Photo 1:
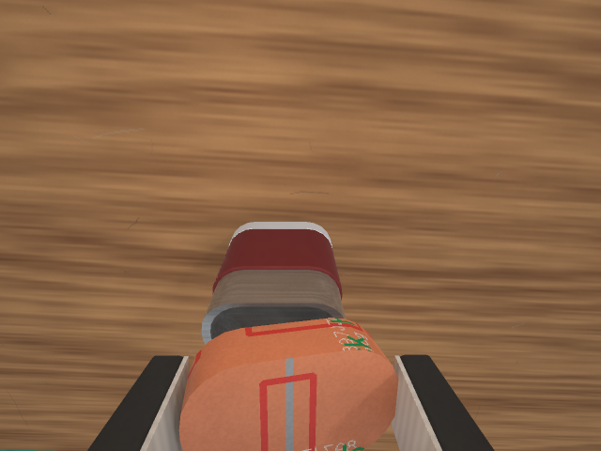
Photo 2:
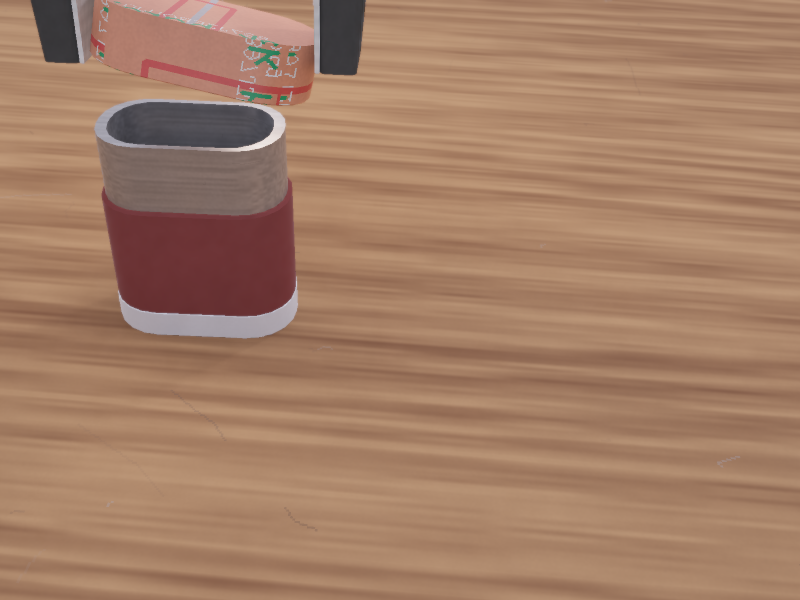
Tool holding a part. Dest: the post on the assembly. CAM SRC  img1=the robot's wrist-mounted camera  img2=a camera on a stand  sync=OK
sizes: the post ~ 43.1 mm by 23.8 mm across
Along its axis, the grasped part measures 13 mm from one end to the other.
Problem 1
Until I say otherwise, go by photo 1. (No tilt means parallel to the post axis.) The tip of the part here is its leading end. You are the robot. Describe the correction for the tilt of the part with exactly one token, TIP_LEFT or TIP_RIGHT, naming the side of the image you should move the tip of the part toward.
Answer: TIP_RIGHT
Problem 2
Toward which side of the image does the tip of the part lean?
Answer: Left
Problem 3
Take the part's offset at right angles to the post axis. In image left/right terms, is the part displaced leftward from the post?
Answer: No
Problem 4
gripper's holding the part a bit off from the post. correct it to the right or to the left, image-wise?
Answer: to the left
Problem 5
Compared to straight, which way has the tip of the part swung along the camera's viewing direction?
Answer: Away from the camera
